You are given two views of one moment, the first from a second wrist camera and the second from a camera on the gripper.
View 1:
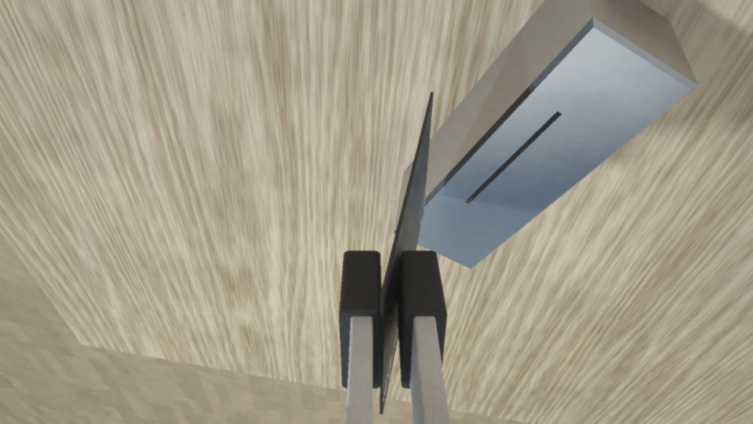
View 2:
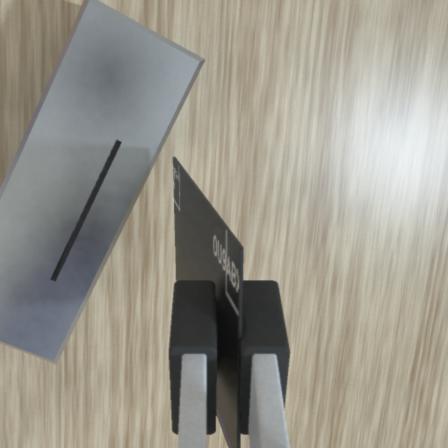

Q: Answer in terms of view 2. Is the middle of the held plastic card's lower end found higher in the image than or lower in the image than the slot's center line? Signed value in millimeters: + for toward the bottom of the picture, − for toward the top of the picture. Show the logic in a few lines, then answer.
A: Tip at [175, 234], slot at [85, 212]
Gap along the axis ≈ 9.7 mm
Pushed straight in, it lands at [173, 227]
Its miss has a component of 18.3 px toward the bottom of the picture
Scale that way ≈ 2.75 px/mm
Offset = 18.3 / 2.75 = 6.7 mm
Answer: 6.7

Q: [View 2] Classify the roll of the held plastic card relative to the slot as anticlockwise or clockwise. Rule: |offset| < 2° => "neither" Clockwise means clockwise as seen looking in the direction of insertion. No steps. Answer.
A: Anticlockwise

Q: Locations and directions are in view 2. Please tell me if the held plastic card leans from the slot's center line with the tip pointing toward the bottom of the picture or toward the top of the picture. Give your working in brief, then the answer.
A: Tip at [175, 234]
50 mm back along its center line: [205, 295]
If it were straight, that would be at [195, 281]
The difference has a component of 14.7 px toward the bottom of the picture
At about 3.55 px/mm, that's 14.7 / 3.55 = 4.1 mm
Its tail end leans asin(4.1 / 50) = 5° that way, so its tip points toward the top of the picture
Answer: Up

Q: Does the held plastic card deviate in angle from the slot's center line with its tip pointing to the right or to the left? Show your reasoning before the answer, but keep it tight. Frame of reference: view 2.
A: Tip at [175, 234]
50 mm back along its center line: [205, 295]
If it were straight, that would be at [195, 281]
The difference has a component of 10.2 px to the right
At about 3.74 px/mm, that's 10.2 / 3.74 = 2.7 mm
Its tail end leans asin(2.7 / 50) = 3° that way, so its tip points to the left
Answer: Left

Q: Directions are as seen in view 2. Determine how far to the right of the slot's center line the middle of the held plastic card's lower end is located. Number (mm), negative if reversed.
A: 30.7

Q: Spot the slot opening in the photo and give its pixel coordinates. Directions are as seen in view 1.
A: [508, 162]

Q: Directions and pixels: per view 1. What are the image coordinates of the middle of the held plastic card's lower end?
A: [427, 157]

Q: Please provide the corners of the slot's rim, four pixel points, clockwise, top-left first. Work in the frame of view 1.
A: [464, 201], [556, 111], [561, 114], [469, 203]

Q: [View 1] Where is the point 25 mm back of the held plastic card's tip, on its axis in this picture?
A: [417, 202]

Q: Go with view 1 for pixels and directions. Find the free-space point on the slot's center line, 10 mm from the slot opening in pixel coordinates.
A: [509, 180]

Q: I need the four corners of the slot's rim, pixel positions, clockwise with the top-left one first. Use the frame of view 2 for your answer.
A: [116, 140], [121, 142], [55, 281], [50, 278]

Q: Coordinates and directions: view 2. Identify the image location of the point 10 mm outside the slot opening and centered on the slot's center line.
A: [84, 218]

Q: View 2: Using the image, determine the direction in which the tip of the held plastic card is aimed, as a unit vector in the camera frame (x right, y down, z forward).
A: [-0.20, -0.34, 0.92]

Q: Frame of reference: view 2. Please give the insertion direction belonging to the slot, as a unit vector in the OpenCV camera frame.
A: [-0.15, -0.26, 0.95]

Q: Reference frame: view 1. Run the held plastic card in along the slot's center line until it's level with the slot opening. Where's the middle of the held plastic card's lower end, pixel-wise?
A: [429, 140]

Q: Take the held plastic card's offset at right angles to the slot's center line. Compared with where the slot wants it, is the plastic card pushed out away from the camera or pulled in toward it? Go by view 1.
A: Pulled in

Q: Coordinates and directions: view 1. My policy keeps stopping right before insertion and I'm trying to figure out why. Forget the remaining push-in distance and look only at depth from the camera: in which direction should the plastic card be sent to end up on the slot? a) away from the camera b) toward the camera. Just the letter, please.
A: a
